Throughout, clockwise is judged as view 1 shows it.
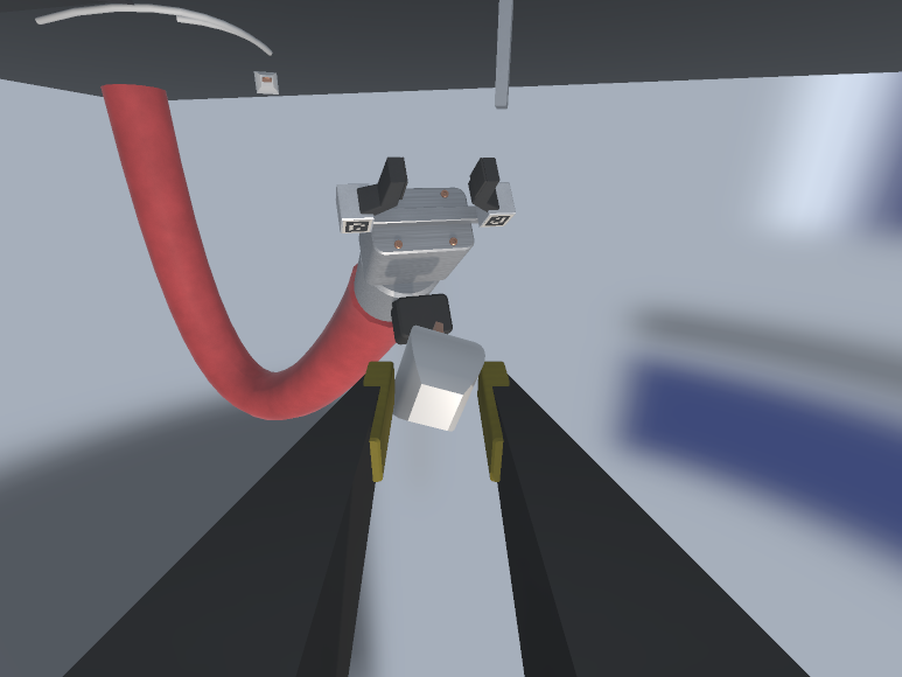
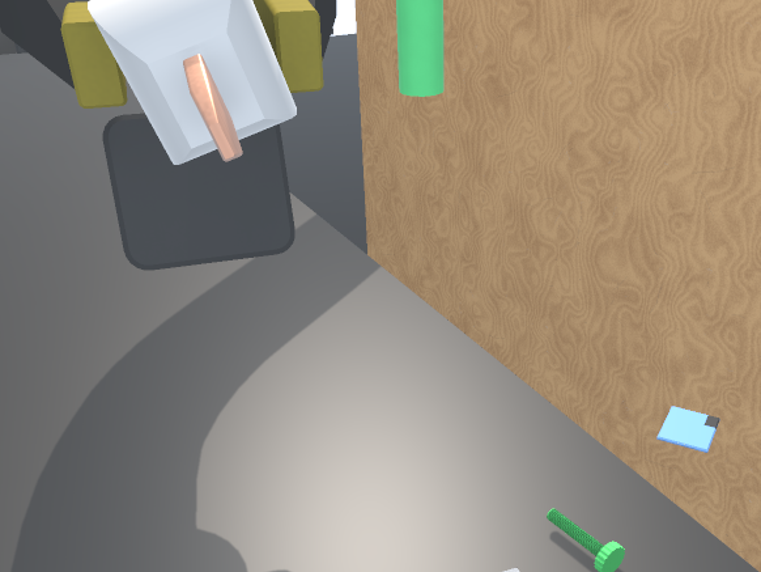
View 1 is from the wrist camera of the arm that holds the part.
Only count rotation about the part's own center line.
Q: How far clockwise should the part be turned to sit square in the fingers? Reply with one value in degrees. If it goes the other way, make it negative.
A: -17.9

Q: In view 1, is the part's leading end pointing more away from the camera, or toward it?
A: away
